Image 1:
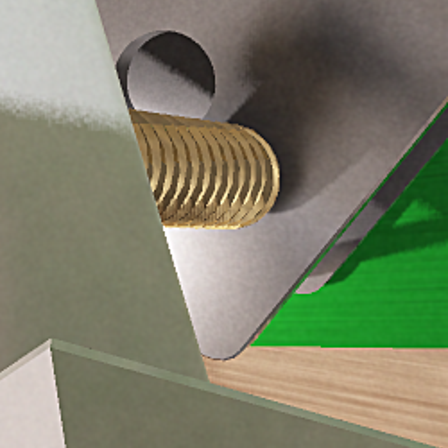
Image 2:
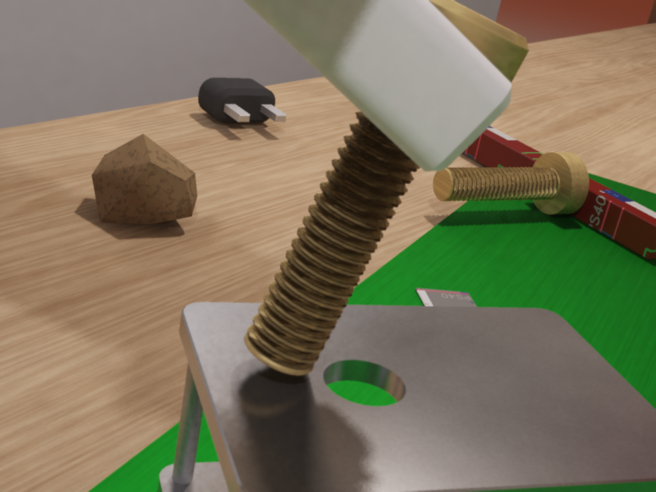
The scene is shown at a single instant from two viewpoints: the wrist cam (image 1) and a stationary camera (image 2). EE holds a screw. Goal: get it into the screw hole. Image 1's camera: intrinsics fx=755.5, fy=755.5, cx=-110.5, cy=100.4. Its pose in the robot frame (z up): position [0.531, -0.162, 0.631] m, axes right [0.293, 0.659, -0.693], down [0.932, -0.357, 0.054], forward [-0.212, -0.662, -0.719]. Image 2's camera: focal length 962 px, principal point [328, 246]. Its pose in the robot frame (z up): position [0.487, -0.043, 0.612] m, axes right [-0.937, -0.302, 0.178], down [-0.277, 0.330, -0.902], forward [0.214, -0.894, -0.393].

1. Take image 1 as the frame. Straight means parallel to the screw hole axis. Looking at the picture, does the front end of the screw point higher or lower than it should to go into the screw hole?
lower
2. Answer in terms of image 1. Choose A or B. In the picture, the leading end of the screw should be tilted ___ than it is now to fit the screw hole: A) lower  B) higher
B
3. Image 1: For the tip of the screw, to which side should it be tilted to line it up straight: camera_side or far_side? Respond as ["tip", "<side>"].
["tip", "far_side"]
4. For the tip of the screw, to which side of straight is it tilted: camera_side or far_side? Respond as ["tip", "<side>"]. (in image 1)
["tip", "camera_side"]
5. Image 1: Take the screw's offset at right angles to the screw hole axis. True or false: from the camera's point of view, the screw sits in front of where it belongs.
True
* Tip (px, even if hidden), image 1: [232, 177]
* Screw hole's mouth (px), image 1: [161, 83]
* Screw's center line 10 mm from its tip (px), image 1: [190, 173]
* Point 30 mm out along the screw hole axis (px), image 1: [66, 91]
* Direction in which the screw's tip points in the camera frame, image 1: [0.84, 0.11, 0.53]
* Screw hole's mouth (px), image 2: [364, 382]
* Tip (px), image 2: [277, 354]
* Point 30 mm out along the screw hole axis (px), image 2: [394, 251]
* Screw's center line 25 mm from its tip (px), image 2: [331, 249]
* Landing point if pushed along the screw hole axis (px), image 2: [274, 369]
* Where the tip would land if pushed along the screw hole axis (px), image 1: [241, 174]
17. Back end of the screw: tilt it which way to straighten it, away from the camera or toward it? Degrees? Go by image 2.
Toward the camera, 7°
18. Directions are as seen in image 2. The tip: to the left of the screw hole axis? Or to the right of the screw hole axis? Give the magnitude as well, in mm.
18.7 mm left
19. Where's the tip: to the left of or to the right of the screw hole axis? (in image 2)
Left
